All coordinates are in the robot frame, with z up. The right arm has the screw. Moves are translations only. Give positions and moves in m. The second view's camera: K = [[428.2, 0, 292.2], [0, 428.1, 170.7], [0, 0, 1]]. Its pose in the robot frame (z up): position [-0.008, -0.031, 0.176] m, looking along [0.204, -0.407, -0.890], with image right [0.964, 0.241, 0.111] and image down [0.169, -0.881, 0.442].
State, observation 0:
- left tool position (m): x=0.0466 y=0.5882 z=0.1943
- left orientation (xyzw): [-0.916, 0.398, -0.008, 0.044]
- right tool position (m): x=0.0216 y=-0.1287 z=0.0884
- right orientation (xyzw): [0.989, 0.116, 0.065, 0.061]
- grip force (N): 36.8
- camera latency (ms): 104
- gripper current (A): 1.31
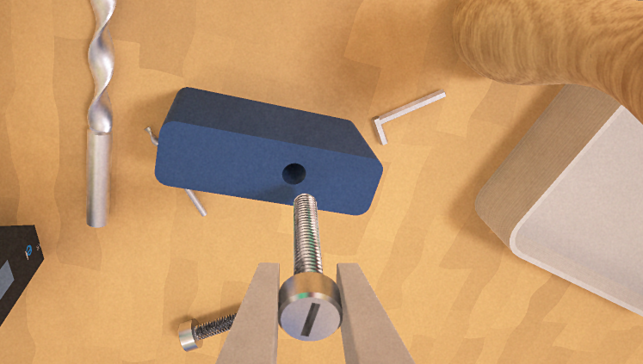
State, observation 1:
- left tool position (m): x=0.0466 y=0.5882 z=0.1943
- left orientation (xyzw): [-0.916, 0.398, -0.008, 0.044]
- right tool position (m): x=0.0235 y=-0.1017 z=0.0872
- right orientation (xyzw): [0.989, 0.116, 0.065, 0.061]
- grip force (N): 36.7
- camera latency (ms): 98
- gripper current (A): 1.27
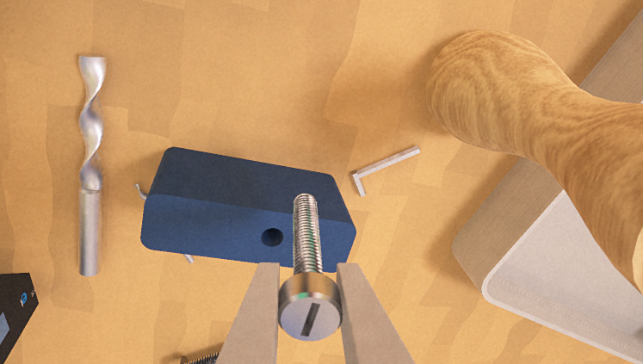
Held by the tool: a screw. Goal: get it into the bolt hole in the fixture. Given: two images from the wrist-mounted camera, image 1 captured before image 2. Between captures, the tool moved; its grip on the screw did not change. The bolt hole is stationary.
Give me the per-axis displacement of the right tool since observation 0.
x=0.0019 y=0.0270 z=-0.0012
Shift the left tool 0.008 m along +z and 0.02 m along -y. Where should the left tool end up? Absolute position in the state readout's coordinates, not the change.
x=0.0466 y=0.5682 z=0.2023
